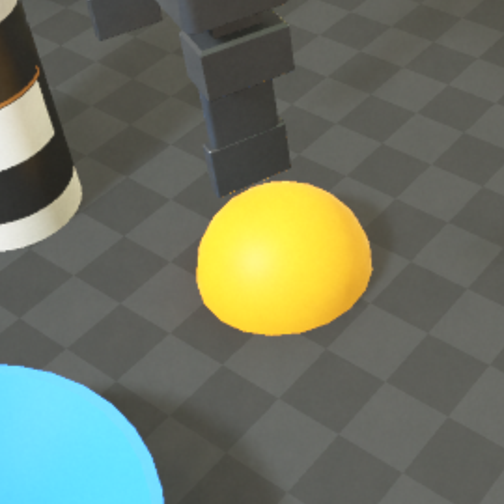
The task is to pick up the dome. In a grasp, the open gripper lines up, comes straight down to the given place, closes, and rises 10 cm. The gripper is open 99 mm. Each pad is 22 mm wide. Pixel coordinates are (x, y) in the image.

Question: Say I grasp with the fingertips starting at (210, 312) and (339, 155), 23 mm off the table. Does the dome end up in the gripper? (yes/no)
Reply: no
